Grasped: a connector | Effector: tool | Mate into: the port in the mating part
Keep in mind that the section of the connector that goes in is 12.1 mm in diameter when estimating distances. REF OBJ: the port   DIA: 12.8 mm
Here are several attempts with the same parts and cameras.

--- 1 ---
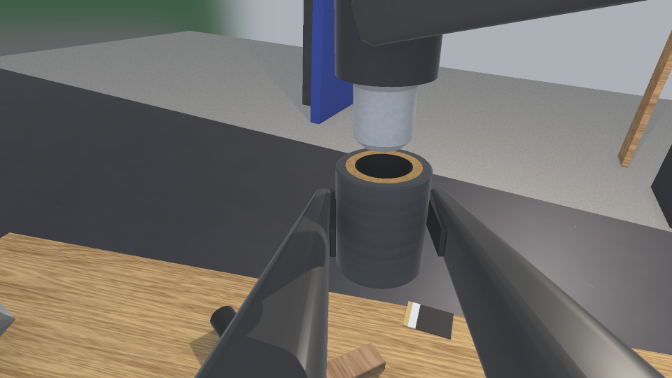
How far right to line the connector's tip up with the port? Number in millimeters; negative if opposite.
1
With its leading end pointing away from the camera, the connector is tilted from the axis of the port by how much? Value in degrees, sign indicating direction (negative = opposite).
0
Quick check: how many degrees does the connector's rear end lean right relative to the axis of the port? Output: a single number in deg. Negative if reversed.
0
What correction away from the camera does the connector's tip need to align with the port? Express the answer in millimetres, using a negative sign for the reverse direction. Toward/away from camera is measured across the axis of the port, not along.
4

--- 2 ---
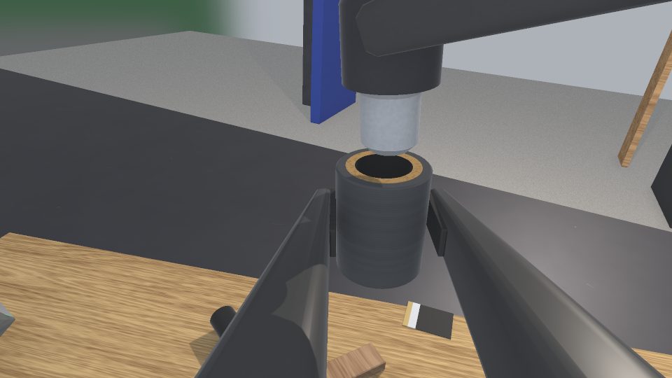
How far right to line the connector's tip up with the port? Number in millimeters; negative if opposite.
-1
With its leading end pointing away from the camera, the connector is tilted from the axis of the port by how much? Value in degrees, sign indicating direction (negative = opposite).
1
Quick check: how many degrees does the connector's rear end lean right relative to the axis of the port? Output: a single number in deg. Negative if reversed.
-2
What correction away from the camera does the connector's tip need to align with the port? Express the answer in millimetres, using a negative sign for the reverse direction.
1

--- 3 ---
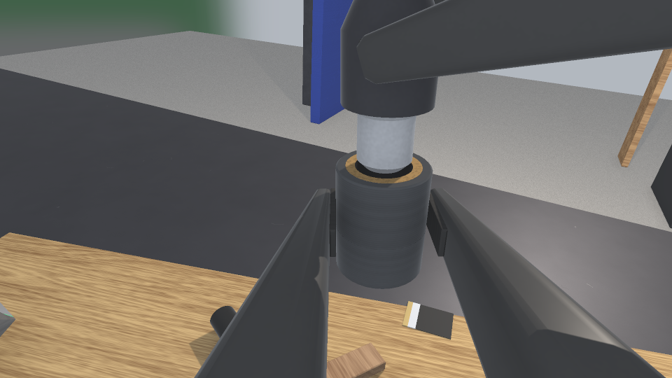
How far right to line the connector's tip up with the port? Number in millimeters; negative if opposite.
0
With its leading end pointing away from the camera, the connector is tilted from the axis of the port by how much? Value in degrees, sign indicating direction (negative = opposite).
0
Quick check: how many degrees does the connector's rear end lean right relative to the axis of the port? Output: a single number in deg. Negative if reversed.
0
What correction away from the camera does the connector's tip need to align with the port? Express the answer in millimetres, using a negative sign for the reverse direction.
0

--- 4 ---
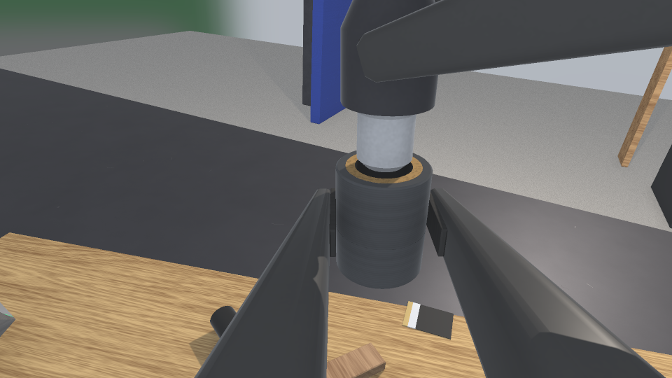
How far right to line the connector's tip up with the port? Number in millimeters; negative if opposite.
0
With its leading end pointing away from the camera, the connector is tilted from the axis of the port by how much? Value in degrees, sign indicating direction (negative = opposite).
0
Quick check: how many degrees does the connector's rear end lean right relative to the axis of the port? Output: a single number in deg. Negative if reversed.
0
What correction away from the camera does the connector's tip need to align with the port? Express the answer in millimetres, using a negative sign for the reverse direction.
0

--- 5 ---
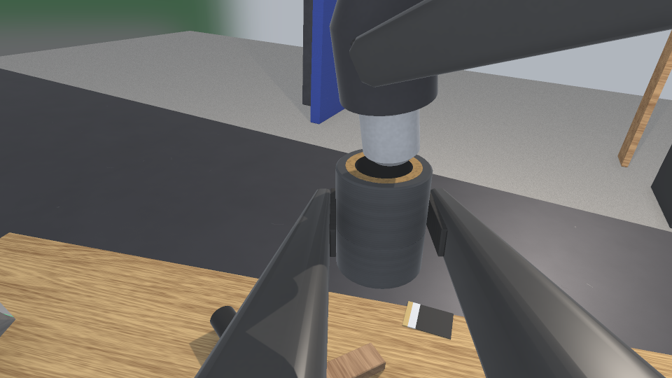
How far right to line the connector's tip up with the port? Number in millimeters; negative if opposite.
-2
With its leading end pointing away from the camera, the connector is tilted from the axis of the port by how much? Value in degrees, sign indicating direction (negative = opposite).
8
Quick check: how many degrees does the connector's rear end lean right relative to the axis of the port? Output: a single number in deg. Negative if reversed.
-6
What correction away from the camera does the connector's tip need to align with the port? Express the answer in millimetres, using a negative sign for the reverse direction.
1

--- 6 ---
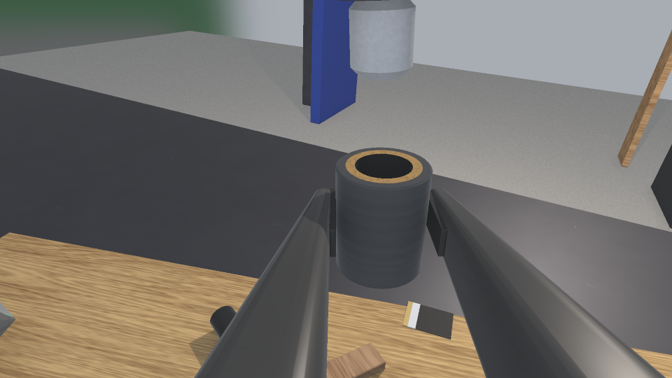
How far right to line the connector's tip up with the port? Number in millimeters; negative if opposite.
2
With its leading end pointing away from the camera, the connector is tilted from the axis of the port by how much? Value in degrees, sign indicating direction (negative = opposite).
1
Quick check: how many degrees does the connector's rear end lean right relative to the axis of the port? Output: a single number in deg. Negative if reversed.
-2
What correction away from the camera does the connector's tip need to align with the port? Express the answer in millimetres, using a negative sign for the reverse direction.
1
